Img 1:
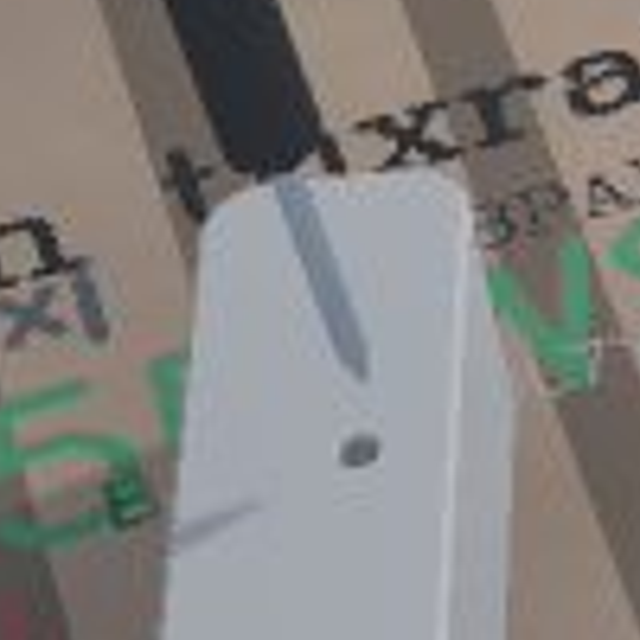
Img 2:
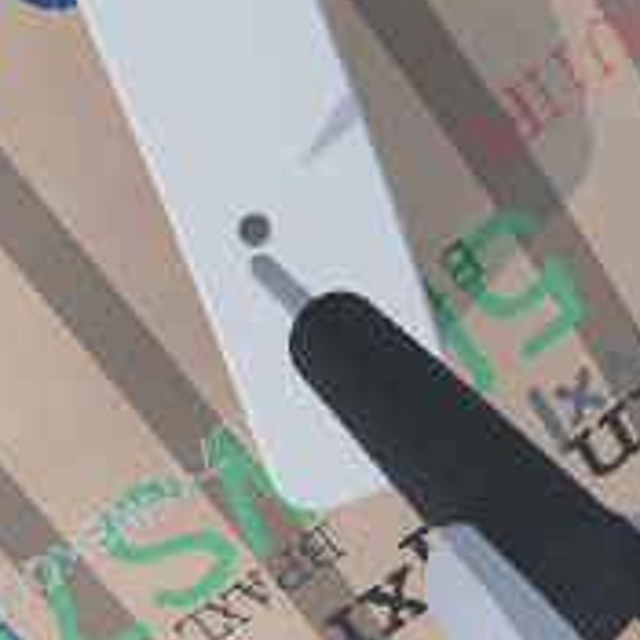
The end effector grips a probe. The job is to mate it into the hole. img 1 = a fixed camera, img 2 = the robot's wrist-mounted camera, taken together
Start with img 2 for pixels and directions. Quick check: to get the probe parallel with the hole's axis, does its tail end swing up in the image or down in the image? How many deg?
0°

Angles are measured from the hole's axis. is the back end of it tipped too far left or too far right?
right

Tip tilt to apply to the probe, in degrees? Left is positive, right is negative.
-7°

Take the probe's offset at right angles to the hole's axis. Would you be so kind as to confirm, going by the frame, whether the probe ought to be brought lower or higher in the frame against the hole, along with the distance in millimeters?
Higher, 1.6 mm

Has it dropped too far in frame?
Yes
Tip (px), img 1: [365, 384]
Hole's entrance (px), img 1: [357, 450]
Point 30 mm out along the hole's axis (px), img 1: [300, 229]
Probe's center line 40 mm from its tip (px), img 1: [246, 70]
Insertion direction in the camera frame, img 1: [0.05, 0.74, 0.67]
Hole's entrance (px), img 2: [256, 229]
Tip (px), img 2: [252, 257]
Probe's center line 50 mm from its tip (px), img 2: [407, 410]
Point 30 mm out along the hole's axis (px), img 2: [300, 294]
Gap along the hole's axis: 8.1 mm
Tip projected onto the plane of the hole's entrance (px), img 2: [242, 242]
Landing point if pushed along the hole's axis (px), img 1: [379, 442]
